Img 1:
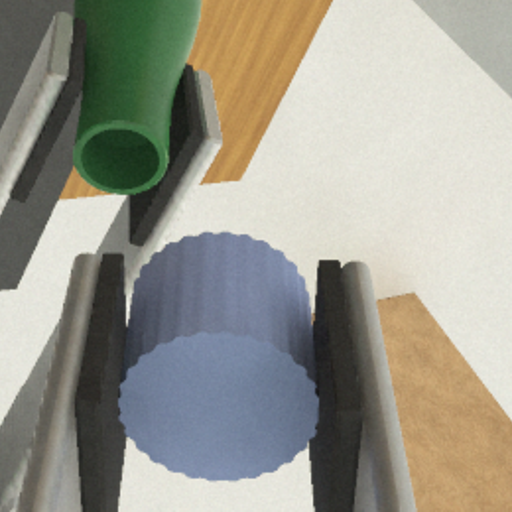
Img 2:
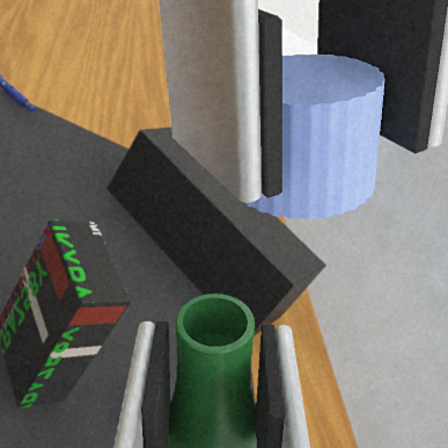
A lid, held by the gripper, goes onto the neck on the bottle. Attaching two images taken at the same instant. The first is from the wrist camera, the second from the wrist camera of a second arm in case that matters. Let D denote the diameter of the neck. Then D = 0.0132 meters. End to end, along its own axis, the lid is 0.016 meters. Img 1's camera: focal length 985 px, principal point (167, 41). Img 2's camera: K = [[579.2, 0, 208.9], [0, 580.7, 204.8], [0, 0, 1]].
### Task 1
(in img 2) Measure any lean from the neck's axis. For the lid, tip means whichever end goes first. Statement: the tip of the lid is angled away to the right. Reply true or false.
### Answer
true

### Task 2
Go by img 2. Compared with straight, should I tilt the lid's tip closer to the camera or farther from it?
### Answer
Farther from the camera.

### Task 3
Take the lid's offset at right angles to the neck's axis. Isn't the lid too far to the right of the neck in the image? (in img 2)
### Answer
Yes

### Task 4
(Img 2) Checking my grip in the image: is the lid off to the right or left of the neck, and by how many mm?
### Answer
Right, 11.9 mm

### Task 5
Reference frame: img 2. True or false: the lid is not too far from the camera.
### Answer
False

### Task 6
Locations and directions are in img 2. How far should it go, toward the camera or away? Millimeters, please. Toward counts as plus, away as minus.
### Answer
+6.3 mm
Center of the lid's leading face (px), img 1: (220, 303)
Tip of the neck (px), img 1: (120, 159)
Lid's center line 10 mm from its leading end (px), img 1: (219, 366)
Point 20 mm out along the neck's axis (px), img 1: (108, 265)
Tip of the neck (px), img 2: (215, 321)
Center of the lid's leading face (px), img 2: (302, 181)
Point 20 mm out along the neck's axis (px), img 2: (217, 227)
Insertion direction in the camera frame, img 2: [-0.01, 0.80, 0.59]
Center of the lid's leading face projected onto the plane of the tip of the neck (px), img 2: (287, 300)
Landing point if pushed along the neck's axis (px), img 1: (218, 165)

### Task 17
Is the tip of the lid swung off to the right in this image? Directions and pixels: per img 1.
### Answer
Yes.

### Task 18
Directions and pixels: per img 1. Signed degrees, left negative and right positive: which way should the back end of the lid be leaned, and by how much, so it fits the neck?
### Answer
+2°

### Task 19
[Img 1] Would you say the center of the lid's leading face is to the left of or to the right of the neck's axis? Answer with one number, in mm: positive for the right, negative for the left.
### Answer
+13.5

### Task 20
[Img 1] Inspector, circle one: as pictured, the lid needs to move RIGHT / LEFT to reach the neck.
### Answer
Left
